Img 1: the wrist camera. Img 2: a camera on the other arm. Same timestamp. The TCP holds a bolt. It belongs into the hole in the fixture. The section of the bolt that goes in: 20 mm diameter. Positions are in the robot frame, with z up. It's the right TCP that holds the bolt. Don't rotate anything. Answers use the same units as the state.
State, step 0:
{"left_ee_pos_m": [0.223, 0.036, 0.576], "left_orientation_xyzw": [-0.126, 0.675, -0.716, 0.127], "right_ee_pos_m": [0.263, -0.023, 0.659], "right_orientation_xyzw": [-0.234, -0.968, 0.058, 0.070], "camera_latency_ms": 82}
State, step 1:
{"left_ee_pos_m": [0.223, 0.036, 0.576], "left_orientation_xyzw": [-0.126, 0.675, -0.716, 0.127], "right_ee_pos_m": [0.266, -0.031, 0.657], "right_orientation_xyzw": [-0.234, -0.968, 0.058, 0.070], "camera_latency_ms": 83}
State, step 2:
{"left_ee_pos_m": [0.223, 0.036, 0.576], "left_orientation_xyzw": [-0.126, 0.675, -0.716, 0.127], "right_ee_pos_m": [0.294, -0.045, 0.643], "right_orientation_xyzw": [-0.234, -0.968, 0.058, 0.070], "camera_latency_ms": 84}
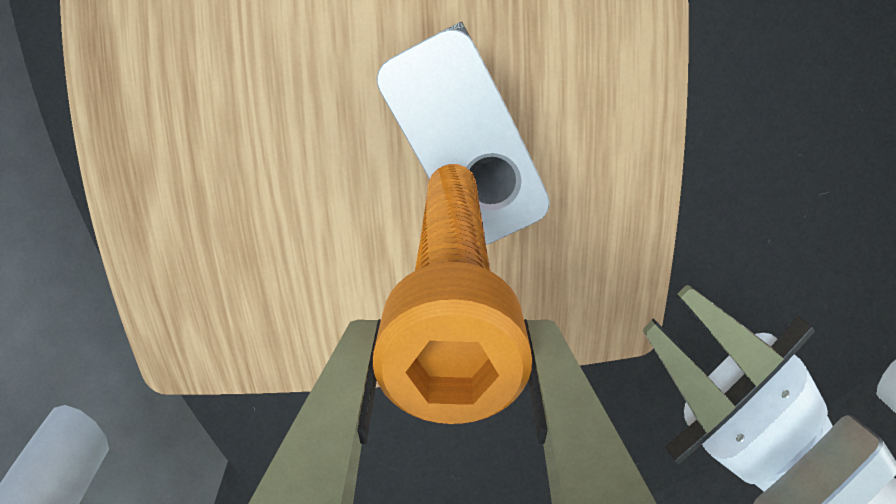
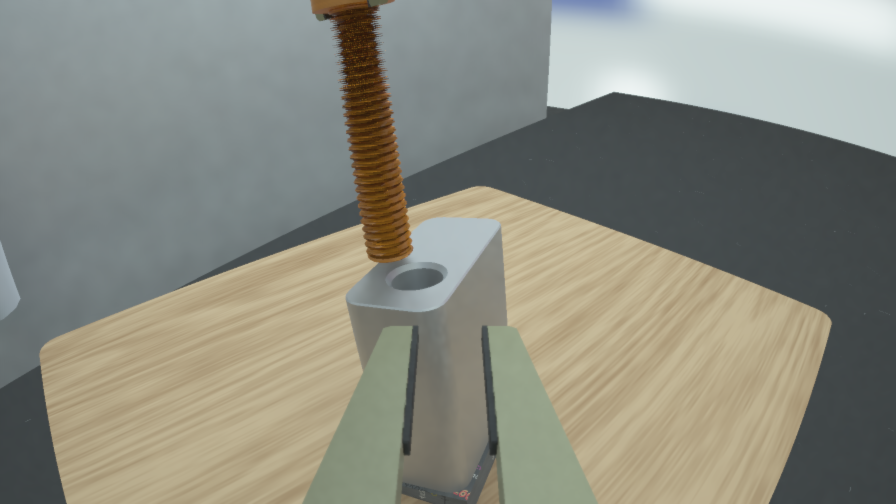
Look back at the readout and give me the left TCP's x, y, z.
[0.223, 0.036, 0.576]
